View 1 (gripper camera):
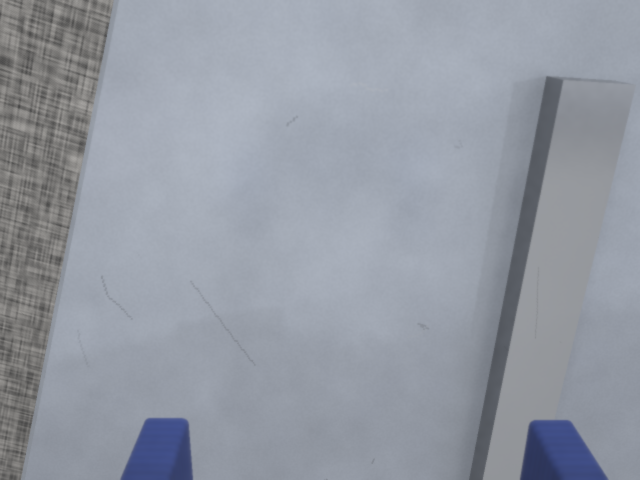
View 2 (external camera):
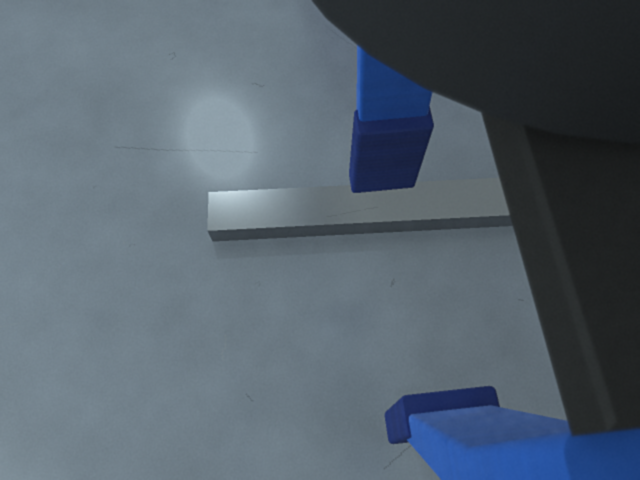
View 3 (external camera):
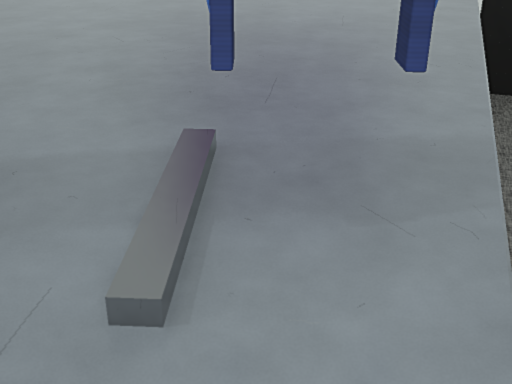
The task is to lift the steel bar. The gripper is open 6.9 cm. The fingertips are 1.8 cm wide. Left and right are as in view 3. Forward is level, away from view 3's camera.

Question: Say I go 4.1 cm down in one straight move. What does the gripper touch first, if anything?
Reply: Nothing
